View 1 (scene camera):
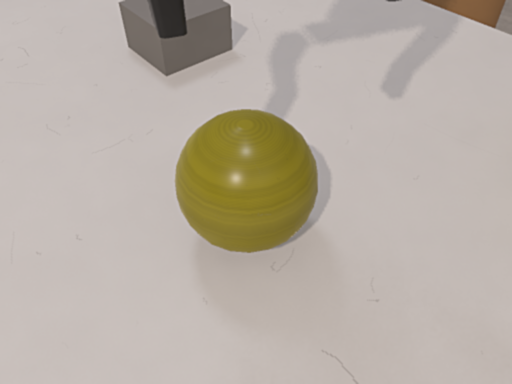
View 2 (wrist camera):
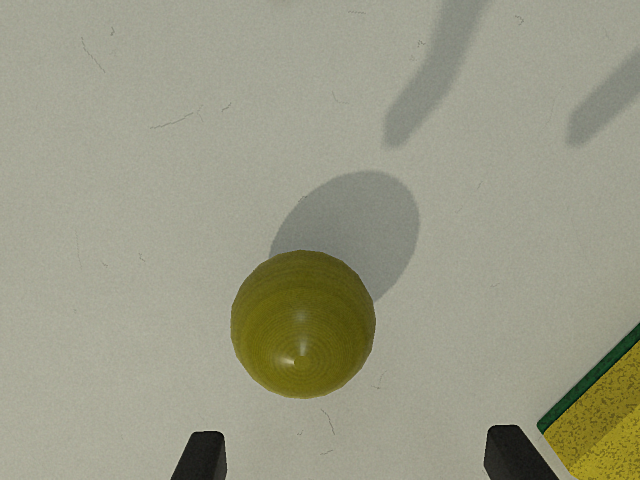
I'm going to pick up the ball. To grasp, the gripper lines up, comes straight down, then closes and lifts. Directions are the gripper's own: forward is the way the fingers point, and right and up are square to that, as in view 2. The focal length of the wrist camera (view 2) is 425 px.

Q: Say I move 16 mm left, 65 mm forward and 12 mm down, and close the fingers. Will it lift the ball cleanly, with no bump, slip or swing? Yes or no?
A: Yes

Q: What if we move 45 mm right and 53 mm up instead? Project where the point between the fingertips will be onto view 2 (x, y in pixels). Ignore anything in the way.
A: (572, 240)

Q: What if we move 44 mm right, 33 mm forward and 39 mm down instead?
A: (470, 465)

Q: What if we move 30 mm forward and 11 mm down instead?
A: (346, 408)

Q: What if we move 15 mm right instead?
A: (415, 449)
